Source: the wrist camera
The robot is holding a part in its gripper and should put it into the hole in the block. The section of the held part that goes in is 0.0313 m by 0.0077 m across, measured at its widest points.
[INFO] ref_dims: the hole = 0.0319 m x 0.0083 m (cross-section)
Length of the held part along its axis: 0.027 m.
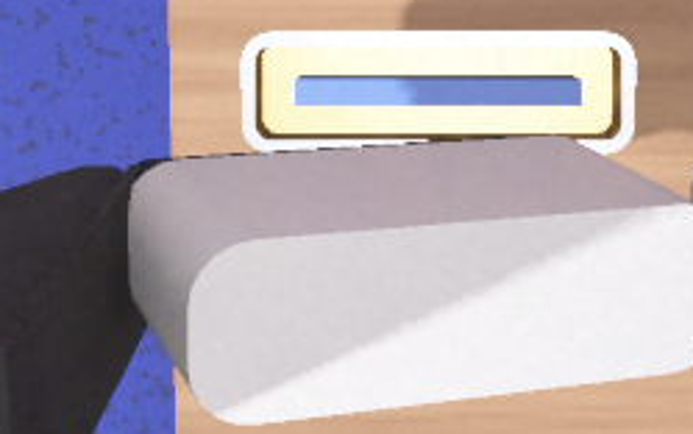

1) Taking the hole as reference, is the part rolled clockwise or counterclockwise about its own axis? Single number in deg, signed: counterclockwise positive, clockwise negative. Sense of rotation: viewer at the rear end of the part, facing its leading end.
0.0
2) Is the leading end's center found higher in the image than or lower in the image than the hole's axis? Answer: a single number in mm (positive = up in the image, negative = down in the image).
-6.6
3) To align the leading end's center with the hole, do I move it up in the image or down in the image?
Up
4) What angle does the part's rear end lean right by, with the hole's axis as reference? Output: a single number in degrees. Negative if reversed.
20.8
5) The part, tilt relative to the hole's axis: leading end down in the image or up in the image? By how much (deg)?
8.3° up
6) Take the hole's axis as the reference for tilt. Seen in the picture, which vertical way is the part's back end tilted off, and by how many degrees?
Down, 8.3°
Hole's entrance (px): (438, 93)
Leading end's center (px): (336, 195)
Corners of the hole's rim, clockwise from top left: (254, 45), (622, 45), (621, 140), (255, 140)
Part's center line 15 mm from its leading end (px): (405, 252)
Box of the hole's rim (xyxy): [254, 45, 622, 140]
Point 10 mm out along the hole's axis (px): (439, 101)
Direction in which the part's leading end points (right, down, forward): [-0.36, -0.24, 0.90]
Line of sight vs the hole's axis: 3.7°
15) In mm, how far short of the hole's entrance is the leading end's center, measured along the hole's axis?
Unclear from nearly end-on: roughly 15 to 30 mm. A side view would help.
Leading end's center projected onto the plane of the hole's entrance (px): (346, 168)
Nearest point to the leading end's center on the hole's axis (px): (441, 108)
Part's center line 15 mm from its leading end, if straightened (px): (325, 222)
